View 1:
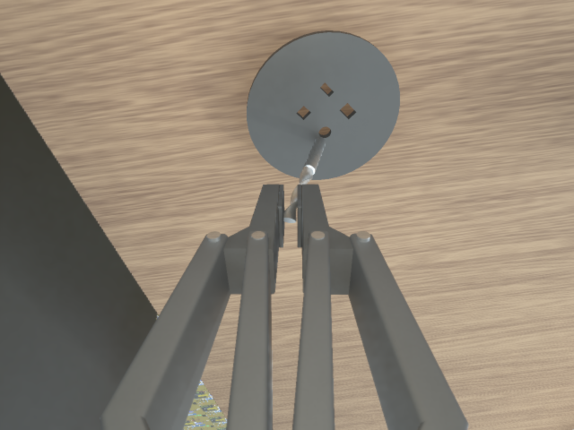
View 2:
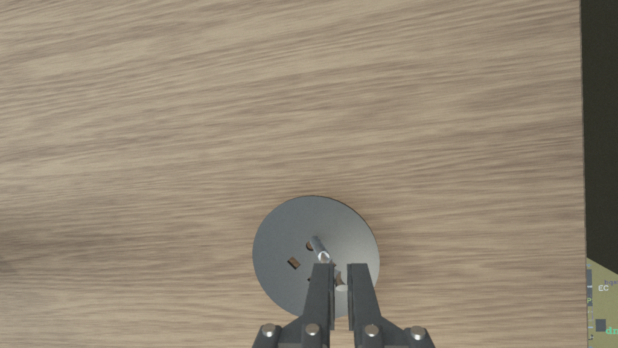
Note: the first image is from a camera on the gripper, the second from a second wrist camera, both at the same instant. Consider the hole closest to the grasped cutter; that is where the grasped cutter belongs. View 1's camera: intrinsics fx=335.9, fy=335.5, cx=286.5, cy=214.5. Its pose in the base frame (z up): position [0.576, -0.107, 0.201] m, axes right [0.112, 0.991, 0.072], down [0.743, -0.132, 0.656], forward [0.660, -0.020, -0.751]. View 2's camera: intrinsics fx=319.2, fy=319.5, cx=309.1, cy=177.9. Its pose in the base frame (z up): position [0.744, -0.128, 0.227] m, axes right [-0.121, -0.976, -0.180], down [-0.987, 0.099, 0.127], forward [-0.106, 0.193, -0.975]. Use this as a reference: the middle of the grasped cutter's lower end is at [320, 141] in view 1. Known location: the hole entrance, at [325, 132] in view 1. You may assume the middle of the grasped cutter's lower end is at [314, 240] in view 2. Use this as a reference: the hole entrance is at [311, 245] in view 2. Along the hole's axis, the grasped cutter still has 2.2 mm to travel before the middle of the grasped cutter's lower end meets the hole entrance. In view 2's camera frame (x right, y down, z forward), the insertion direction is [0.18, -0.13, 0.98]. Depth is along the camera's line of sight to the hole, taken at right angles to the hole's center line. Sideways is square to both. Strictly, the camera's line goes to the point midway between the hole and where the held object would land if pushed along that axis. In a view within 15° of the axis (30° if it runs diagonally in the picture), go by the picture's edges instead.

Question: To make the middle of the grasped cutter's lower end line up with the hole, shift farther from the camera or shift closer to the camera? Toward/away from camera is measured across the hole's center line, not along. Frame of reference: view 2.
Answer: Farther
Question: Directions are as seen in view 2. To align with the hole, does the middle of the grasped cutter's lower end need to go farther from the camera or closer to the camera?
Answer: Farther
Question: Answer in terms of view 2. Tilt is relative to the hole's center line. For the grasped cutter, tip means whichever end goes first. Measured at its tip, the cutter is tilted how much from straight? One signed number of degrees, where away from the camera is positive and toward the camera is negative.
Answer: +10°
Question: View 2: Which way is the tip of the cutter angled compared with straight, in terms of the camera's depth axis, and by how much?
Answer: Away from the camera, 10°
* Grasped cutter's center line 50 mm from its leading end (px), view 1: [300, 190]
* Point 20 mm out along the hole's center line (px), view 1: [330, 149]
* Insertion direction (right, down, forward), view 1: [-0.07, -0.66, 0.75]
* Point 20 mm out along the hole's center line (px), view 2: [305, 256]
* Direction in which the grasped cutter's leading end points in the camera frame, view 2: [-0.16, -0.11, 0.98]
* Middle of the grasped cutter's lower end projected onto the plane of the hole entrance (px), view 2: [314, 239]
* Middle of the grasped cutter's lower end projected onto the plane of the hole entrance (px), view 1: [320, 139]
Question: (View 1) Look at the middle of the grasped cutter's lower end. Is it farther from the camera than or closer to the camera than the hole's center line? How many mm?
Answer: Farther, 3.6 mm
